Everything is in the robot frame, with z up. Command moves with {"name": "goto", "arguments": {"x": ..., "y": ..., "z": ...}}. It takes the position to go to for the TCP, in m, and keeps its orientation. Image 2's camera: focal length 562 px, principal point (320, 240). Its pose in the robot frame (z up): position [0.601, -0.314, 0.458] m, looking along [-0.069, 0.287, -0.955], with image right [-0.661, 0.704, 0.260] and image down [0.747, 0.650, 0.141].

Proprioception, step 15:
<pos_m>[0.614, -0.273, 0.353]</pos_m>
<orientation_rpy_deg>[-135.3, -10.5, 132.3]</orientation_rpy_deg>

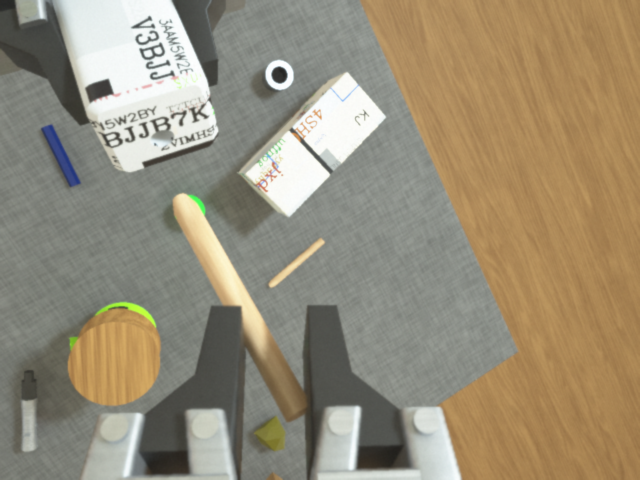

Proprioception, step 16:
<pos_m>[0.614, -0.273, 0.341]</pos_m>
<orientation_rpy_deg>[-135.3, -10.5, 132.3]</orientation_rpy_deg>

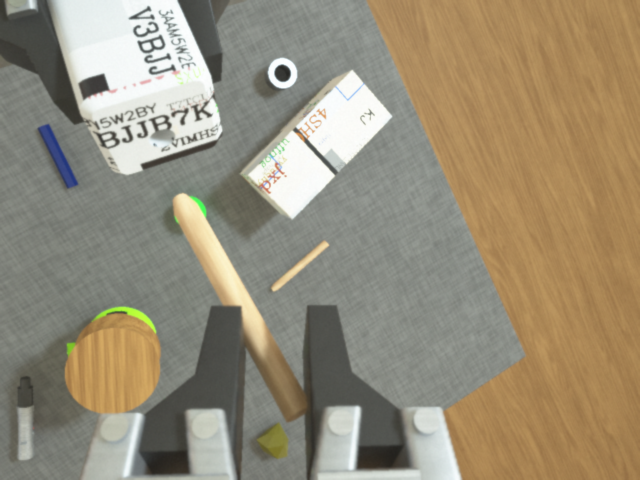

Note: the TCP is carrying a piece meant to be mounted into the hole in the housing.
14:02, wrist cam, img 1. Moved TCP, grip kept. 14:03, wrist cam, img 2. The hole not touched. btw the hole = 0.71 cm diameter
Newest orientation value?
[-135.3, -10.5, 132.3]
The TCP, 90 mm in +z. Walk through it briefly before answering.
Now at [0.614, -0.273, 0.341]
Move by [0.000, 0.000, 0.090]
x: 0.614 + 0.000 = 0.614
y: -0.273 + 0.000 = -0.273
z: 0.341 + 0.090 = 0.431
So: {"name": "goto", "arguments": {"x": 0.614, "y": -0.273, "z": 0.431}}
